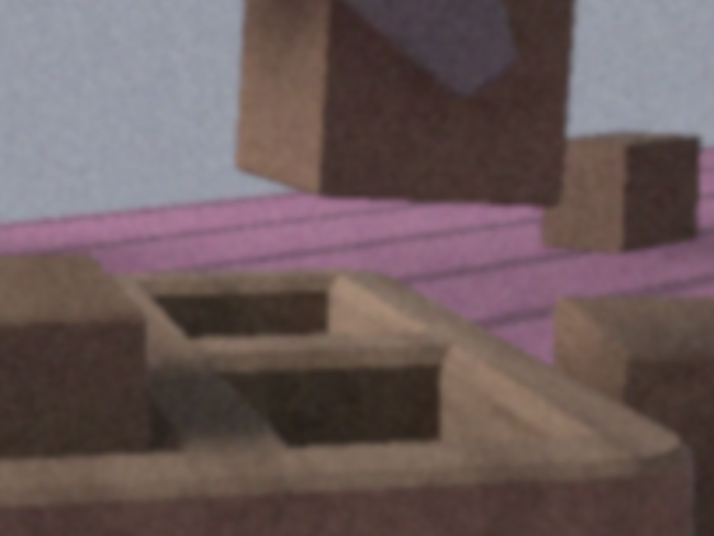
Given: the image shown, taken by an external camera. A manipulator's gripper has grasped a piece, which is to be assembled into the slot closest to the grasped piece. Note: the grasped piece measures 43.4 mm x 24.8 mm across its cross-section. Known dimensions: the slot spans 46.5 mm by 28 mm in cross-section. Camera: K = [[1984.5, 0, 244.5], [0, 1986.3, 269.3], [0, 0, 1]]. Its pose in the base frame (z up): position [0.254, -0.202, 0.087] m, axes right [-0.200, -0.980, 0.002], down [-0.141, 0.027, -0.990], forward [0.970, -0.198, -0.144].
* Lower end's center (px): (383, 188)
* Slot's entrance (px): (380, 389)
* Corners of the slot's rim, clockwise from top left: (218, 355), (442, 347), (574, 431), (302, 442)
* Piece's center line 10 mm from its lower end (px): (389, 96)
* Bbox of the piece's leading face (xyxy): [241, 172, 552, 208]
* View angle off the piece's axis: 86.8°
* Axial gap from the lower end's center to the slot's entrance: 0.0224 m
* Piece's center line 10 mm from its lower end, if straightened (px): (384, 96)
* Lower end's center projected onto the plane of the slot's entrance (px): (381, 391)
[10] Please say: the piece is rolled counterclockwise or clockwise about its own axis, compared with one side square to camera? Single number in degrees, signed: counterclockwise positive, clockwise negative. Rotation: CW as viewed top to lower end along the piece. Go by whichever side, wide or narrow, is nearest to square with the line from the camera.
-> 15.2
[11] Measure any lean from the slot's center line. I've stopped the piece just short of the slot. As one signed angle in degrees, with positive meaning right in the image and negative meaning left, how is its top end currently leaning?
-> 2.9°
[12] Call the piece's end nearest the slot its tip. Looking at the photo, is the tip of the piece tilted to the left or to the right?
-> To the left.
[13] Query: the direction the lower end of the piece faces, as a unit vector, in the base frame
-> [-0.03, 0.06, -1.00]
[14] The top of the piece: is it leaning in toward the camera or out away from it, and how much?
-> Out away from the camera, 2.7 degrees
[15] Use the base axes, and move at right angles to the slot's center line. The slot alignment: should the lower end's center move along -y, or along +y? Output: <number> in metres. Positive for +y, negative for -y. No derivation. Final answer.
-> -0.0001
